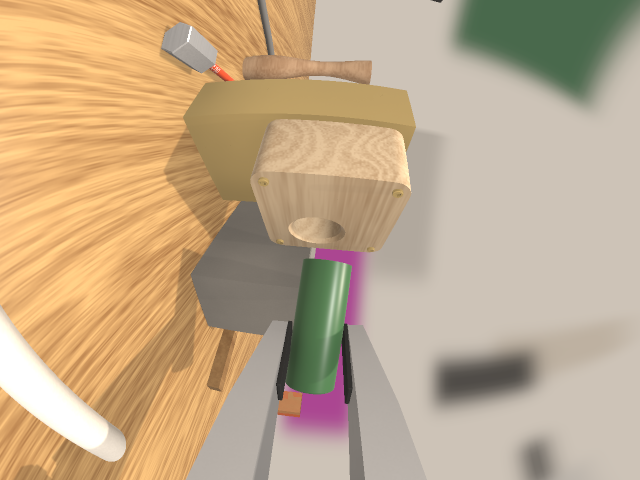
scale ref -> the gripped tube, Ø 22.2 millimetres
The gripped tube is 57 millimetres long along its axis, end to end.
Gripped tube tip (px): (327, 263)
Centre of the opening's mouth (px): (316, 231)
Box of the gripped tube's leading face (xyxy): [303, 258, 351, 267]
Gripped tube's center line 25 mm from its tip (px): (319, 318)
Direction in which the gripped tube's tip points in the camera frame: [0.14, -0.97, 0.21]
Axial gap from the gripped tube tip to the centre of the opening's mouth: 16.4 mm
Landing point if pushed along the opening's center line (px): (330, 231)
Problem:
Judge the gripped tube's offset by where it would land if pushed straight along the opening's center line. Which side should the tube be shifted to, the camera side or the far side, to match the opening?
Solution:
The far side, 2.0 mm.
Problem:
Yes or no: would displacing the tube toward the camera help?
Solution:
No
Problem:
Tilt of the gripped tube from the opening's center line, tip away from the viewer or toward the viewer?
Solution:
Toward
